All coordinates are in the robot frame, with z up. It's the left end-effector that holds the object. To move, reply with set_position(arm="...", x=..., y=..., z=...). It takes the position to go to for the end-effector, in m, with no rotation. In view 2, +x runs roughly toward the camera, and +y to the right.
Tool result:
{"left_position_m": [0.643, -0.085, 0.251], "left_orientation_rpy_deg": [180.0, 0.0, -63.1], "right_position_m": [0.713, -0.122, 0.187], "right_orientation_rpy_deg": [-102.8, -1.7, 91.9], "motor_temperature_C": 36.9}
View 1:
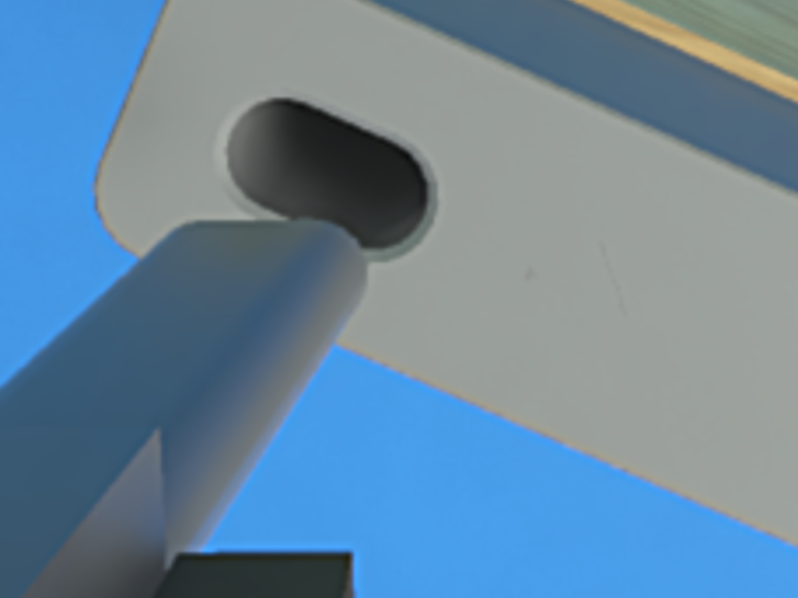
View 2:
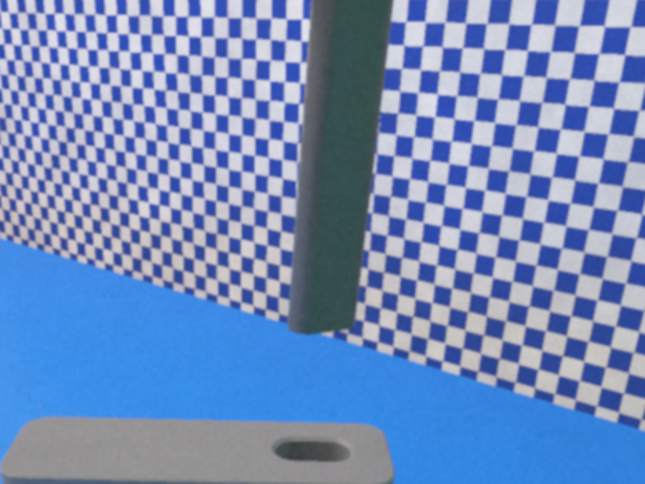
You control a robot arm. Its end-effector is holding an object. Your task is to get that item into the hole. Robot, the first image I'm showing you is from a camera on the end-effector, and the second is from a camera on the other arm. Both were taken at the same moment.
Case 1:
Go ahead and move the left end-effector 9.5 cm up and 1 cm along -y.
set_position(arm="left", x=0.643, y=-0.095, z=0.346)
